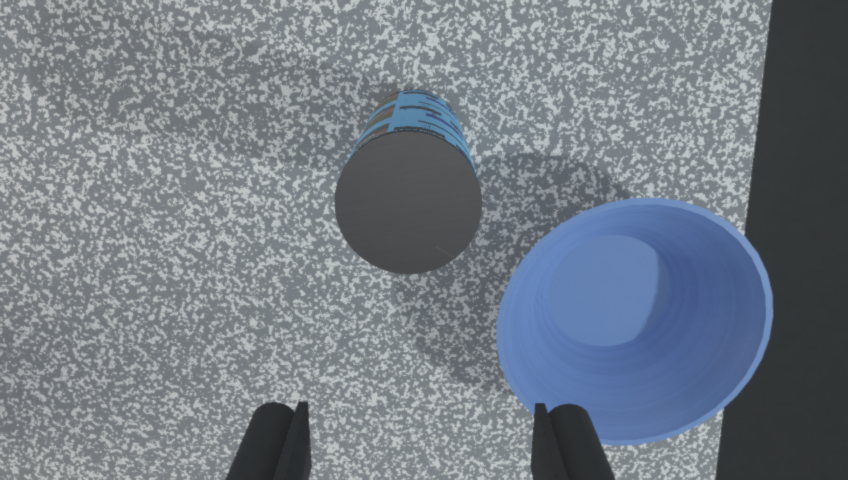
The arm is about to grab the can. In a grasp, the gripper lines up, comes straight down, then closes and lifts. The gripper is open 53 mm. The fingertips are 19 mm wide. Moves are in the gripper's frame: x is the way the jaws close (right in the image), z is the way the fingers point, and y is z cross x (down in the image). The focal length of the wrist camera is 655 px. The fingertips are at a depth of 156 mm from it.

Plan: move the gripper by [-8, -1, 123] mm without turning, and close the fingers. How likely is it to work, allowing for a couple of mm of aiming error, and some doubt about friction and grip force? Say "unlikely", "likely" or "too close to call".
unlikely
